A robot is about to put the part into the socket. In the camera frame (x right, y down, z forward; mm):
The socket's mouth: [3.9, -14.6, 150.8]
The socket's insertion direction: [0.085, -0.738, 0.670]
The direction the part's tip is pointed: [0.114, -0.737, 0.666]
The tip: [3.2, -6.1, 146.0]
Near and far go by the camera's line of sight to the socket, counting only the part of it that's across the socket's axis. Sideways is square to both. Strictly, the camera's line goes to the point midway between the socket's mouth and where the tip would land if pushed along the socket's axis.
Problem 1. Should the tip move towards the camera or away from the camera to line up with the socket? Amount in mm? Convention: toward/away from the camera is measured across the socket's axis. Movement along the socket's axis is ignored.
Towards, 2.2 mm
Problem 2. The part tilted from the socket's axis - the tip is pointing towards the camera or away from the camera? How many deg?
0°
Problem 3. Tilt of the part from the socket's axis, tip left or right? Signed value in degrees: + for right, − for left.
2
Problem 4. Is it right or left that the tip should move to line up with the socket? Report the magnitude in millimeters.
Left, 0.2 mm
